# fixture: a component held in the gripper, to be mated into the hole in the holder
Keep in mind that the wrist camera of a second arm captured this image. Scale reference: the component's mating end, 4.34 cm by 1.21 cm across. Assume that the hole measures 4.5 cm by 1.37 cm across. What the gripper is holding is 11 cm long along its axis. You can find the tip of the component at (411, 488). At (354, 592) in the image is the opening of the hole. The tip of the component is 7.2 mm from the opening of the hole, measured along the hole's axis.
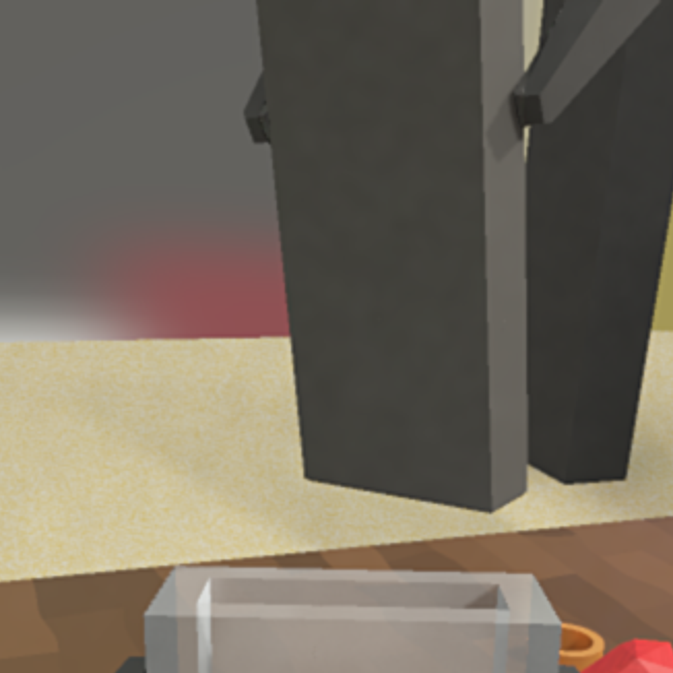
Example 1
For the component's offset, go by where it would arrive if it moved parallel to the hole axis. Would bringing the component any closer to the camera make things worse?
No
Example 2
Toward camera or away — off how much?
47.1 mm away from the camera.
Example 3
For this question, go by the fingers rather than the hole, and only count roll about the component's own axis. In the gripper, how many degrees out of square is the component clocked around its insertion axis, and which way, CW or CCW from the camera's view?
11.0° CW
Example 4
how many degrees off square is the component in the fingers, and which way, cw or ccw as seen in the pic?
11.0° cw
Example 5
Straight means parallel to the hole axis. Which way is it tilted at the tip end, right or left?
right
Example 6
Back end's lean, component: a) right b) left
b
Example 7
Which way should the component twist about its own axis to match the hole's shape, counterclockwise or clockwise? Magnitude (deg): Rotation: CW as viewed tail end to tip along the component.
Counterclockwise, 38.5 degrees
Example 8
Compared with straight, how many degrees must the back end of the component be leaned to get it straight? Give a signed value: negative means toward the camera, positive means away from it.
+7.6°
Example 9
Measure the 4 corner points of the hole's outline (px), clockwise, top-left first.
(209, 577), (498, 583), (509, 609), (196, 602)
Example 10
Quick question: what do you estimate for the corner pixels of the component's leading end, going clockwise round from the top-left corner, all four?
(309, 481), (343, 466), (522, 495), (490, 513)
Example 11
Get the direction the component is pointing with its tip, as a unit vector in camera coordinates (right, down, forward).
[0.07, 0.90, 0.42]
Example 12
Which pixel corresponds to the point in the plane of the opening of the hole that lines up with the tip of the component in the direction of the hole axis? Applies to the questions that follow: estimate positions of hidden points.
(410, 525)
